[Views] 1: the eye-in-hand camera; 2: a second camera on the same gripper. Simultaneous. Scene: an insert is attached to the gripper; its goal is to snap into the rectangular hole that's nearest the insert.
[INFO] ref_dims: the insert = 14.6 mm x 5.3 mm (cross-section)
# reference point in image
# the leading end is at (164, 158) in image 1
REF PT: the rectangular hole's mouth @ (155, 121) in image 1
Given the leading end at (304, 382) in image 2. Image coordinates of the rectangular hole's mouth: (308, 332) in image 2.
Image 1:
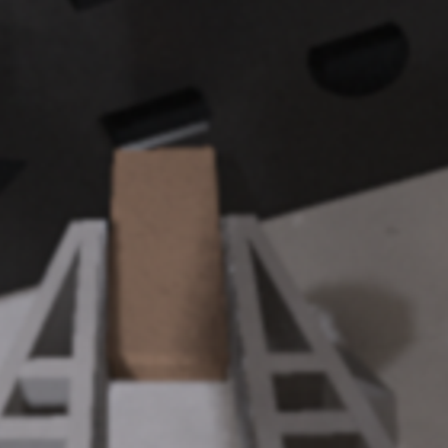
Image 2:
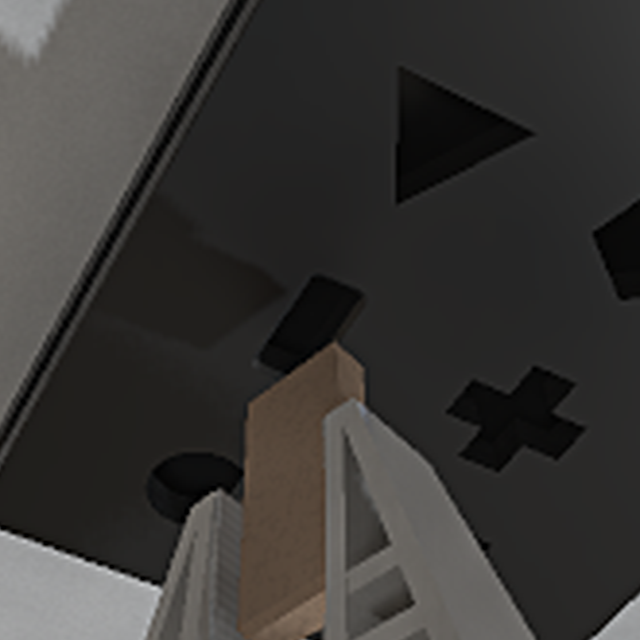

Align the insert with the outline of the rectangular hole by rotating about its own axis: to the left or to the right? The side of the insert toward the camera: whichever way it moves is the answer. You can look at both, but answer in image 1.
Left

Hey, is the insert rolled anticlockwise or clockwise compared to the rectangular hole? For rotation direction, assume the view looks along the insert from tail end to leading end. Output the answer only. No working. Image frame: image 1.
Clockwise

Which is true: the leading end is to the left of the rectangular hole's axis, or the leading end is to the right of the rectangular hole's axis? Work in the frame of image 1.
Right

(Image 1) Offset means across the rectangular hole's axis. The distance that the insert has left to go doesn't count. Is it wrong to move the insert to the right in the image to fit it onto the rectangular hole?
Yes

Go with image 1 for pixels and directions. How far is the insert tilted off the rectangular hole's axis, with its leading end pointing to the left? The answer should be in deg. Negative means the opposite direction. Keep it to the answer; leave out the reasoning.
-1

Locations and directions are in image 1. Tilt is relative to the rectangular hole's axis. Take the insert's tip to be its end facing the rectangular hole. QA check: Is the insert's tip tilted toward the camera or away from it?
The tip is tilted 3° toward the camera.

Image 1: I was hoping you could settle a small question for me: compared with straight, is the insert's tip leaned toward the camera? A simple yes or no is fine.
Yes
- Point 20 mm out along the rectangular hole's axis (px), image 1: (159, 210)
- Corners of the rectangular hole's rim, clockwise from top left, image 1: (98, 120), (196, 88), (212, 123), (116, 153)
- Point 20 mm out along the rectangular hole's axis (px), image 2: (314, 440)
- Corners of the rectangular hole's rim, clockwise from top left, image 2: (314, 275), (364, 297), (302, 385), (254, 365)
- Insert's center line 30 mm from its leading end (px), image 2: (307, 566)
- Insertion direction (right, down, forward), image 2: [0.03, -0.51, 0.86]
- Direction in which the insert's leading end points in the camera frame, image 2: [0.05, -0.46, 0.89]
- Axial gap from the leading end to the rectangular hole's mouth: 8.9 mm
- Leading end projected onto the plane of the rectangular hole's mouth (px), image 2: (301, 336)
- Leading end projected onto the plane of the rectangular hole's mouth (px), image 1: (162, 121)
